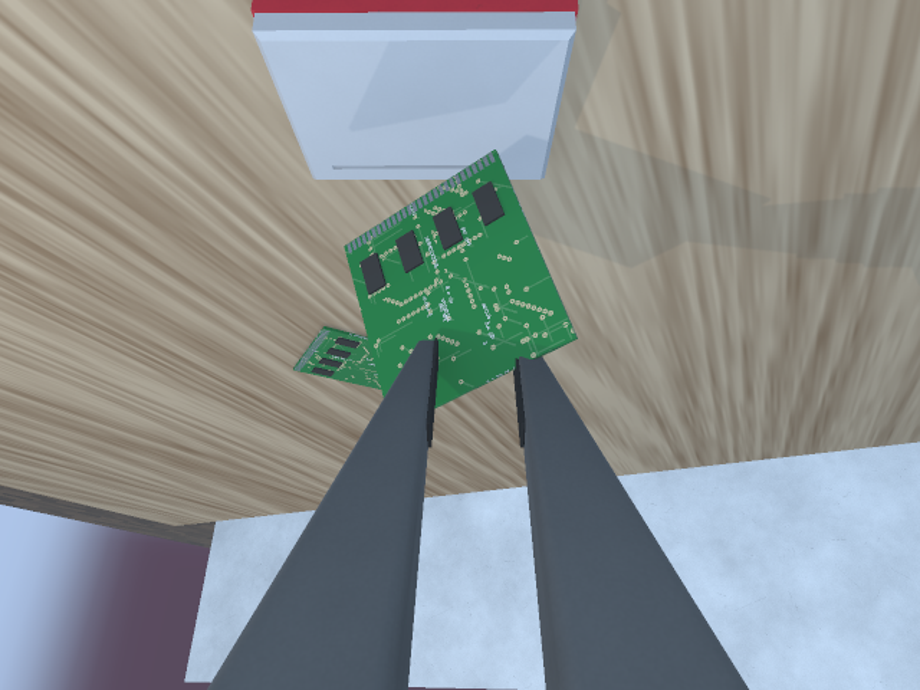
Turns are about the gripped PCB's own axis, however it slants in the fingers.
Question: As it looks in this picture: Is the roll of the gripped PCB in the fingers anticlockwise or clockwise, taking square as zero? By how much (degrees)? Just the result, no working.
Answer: Anticlockwise, 28°
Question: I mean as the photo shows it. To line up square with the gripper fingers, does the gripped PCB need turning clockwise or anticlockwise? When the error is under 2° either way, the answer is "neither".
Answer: Clockwise
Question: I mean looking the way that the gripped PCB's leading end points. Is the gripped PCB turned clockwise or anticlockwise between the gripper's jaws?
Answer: Anticlockwise
